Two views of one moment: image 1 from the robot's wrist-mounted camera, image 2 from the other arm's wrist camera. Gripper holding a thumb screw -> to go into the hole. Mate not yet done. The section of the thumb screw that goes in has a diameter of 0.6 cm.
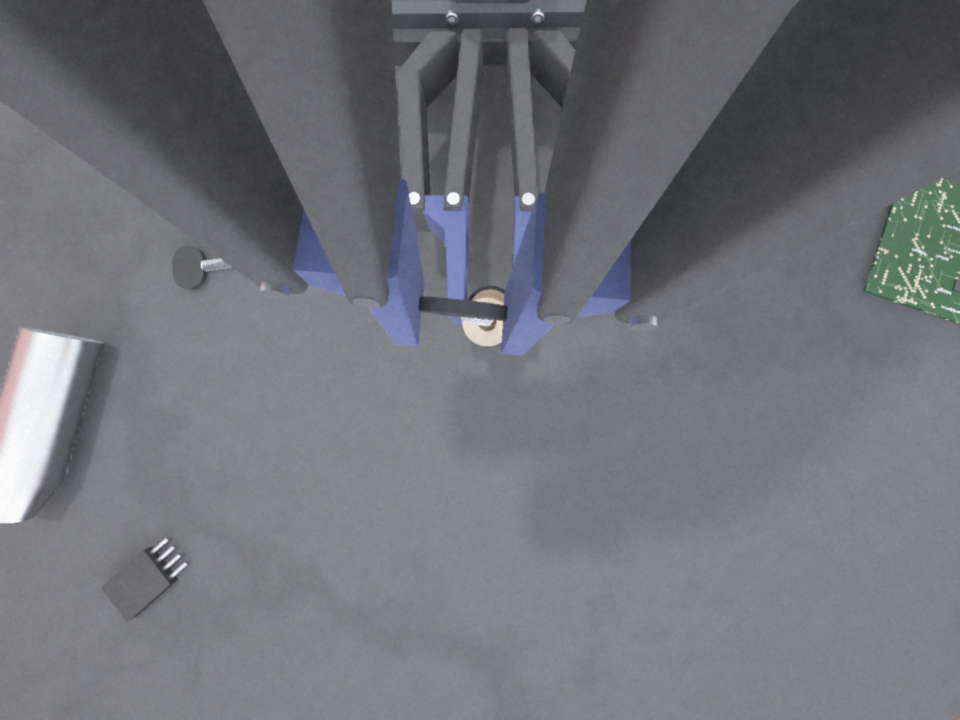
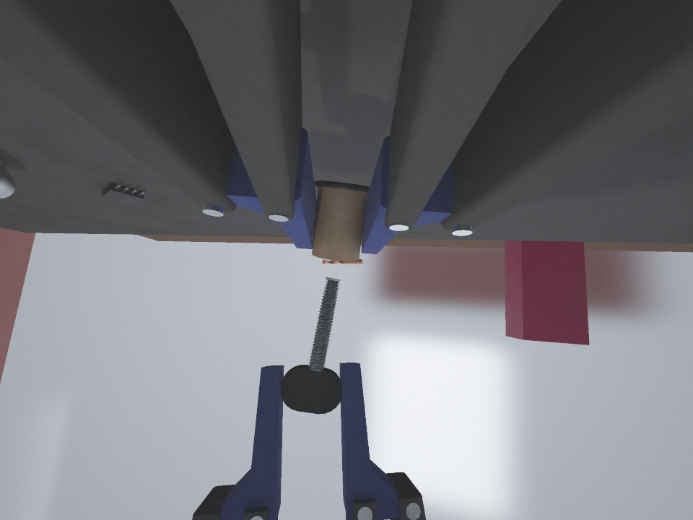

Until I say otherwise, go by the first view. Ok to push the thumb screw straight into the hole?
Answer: Not yet. Tilt the thumb screw's back end 5 degrees right and 13 degrees toward the bottom of the picture, pivoting on its tip. Shift the thumb screw 3.3 mm toward the bottom of the picture. Then guide it straight in.
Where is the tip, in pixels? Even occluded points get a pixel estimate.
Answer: (486, 317)
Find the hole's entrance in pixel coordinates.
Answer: (487, 322)
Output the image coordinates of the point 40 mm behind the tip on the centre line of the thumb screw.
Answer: (464, 309)
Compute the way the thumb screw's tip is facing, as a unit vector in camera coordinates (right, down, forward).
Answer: [0.15, -0.05, 0.99]
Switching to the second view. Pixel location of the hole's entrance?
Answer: (335, 255)
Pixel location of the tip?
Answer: (333, 278)
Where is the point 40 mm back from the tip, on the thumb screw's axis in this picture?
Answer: (312, 385)
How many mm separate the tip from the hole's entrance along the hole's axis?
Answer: 8.0 mm
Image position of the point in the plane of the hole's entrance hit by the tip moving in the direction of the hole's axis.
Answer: (335, 257)
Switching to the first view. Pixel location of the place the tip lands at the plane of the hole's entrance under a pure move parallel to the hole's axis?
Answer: (487, 313)
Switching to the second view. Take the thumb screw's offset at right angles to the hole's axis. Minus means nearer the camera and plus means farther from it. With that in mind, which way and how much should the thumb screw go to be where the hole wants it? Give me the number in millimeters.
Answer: +3.3 mm
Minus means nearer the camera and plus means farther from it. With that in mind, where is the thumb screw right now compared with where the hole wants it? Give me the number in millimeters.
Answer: -3.3 mm
